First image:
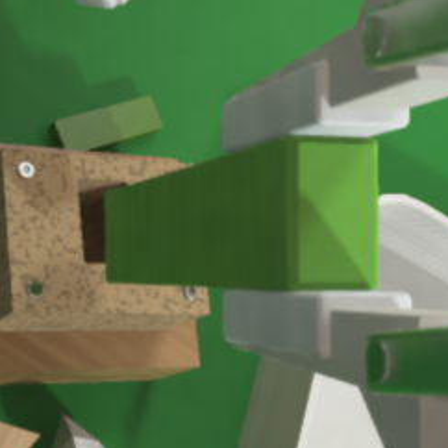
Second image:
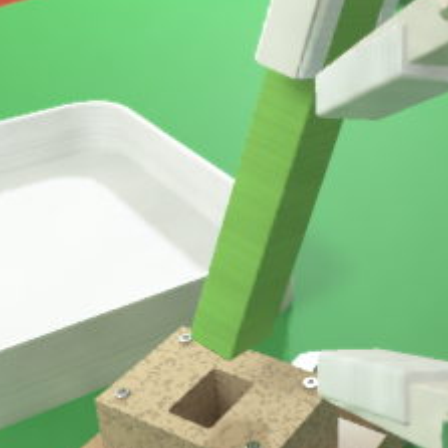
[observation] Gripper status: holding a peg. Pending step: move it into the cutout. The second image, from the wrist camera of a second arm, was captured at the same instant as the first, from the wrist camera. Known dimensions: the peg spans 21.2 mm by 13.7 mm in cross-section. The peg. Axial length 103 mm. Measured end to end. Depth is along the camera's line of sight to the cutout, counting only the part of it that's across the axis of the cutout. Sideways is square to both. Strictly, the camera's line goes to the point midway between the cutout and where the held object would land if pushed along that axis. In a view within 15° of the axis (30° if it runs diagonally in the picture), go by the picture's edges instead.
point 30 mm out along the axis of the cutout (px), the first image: (167, 184)

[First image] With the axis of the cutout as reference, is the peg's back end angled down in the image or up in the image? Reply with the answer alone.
down

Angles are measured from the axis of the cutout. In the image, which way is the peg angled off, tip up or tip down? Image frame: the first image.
Tip up
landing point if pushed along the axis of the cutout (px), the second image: (233, 382)
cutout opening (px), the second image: (211, 397)
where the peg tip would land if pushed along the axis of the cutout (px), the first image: (103, 253)

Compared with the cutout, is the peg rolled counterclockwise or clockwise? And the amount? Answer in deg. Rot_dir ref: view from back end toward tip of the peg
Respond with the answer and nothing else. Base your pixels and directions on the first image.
0.0°
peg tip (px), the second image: (230, 339)
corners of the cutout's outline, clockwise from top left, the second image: (166, 411), (213, 367), (256, 383), (210, 429)
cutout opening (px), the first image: (106, 221)
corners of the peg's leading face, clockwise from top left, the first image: (108, 195), (156, 196), (156, 278), (108, 278)
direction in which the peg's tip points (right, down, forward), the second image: [-0.26, 0.86, 0.44]
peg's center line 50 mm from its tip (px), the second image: (283, 170)

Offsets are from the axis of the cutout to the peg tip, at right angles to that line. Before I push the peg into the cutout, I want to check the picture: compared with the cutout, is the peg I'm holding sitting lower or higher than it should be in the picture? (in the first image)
lower

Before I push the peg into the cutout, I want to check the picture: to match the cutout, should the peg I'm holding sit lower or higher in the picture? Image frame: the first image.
higher

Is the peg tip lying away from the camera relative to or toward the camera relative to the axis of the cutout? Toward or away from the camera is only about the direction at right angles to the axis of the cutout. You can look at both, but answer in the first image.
toward

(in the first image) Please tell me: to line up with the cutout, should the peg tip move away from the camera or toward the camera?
away
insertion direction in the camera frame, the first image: [-0.47, 0.25, 0.85]

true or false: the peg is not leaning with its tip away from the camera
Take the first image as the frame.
false

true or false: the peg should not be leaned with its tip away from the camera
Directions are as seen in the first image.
true
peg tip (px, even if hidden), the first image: (132, 237)
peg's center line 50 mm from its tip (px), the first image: (205, 228)
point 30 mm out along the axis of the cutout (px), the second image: (203, 305)
